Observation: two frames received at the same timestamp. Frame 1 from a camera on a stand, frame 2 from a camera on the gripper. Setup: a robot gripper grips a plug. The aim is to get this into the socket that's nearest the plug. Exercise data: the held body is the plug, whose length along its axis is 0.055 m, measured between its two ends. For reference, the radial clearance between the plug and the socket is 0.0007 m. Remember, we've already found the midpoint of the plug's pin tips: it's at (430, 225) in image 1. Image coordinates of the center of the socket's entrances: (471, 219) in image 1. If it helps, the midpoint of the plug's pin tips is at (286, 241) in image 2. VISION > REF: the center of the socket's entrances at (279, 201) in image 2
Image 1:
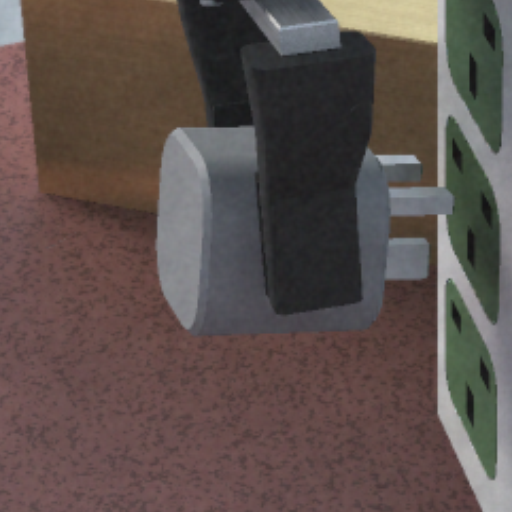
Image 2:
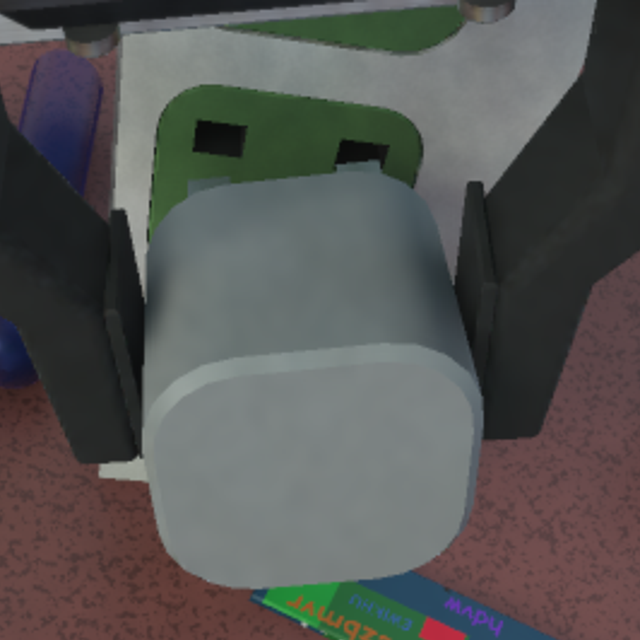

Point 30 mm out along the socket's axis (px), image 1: (337, 241)
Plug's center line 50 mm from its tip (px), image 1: (204, 230)
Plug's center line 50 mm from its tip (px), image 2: (311, 458)
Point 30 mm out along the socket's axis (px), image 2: (284, 342)
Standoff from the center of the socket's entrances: 9.5 mm
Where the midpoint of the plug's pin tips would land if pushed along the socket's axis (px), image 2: (284, 198)
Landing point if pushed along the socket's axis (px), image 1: (472, 218)
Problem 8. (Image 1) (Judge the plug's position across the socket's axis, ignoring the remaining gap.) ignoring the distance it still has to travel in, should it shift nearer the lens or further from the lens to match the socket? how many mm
further from the lens, 1.0 mm
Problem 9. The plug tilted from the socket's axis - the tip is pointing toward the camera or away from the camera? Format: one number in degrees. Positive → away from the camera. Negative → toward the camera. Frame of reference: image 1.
6
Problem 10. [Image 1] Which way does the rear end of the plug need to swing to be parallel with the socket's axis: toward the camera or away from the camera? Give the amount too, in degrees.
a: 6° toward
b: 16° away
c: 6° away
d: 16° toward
c
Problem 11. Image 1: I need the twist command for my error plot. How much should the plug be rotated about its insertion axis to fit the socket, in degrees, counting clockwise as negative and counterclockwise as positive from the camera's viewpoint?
-13°
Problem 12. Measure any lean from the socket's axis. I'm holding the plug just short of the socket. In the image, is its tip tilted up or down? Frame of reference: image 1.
Down
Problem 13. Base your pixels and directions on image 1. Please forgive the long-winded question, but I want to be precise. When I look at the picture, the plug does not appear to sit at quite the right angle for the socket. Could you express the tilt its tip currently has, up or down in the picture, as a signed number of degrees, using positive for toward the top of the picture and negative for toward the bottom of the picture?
-8°
